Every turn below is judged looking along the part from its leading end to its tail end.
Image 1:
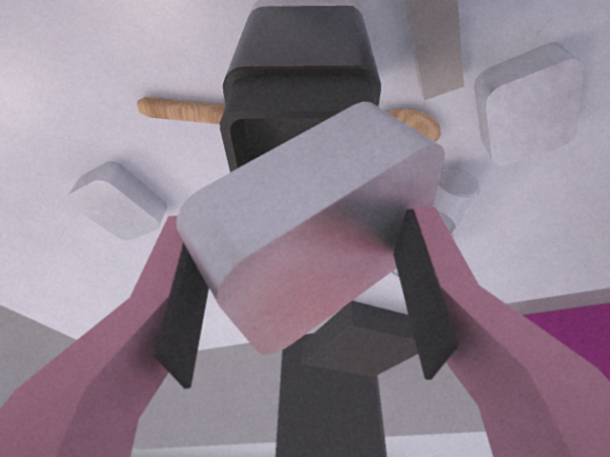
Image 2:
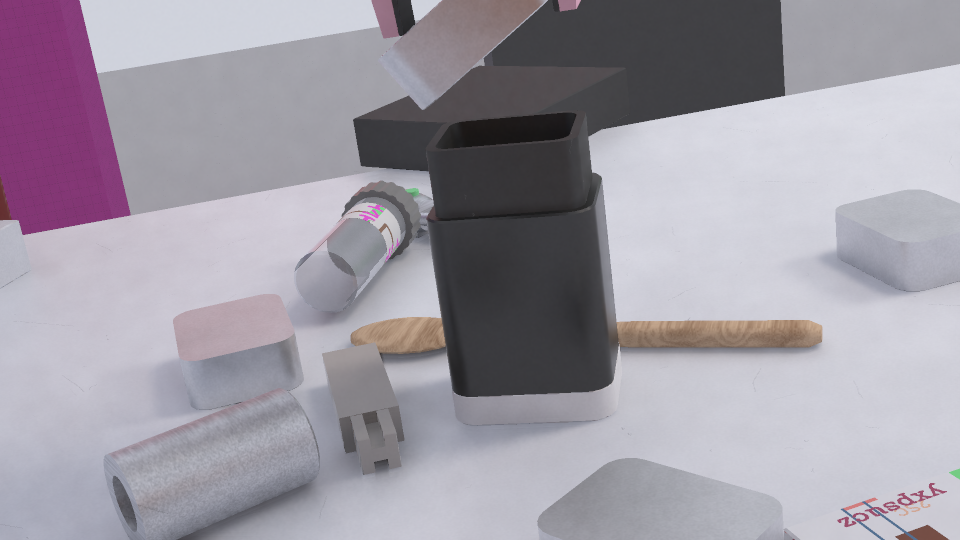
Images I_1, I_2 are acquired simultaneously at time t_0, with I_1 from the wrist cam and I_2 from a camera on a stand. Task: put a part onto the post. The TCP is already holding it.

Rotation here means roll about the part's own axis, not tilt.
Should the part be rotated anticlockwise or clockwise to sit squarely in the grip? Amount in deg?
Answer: 8.7° anticlockwise
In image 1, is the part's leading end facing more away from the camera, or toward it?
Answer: Away
